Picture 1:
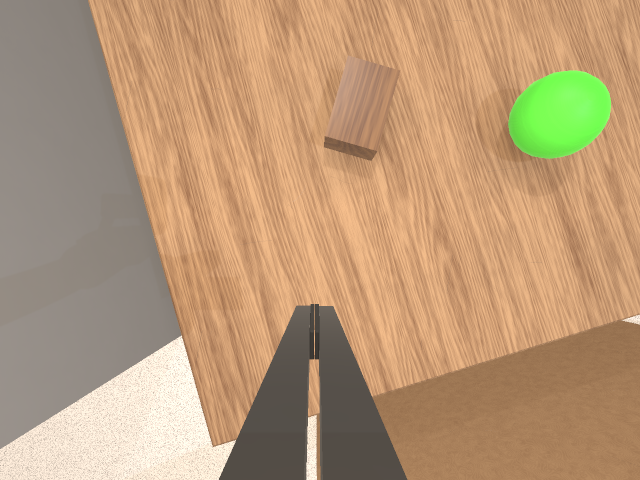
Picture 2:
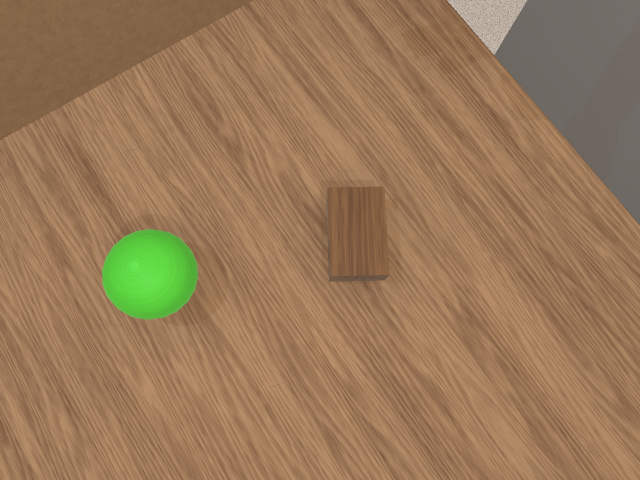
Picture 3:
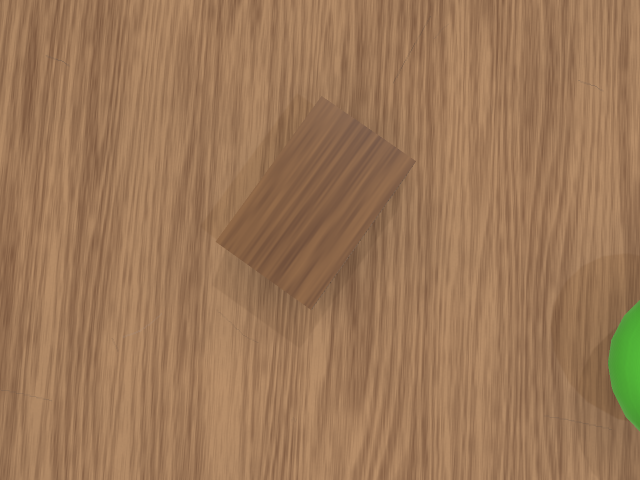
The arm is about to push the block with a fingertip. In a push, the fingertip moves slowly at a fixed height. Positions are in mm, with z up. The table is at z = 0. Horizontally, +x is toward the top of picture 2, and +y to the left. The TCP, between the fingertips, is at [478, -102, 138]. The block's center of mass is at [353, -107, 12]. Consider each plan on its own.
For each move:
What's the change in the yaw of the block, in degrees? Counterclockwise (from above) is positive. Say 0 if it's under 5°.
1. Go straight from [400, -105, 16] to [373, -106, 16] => 0
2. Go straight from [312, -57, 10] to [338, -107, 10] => 24
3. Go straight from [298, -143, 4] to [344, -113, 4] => 0
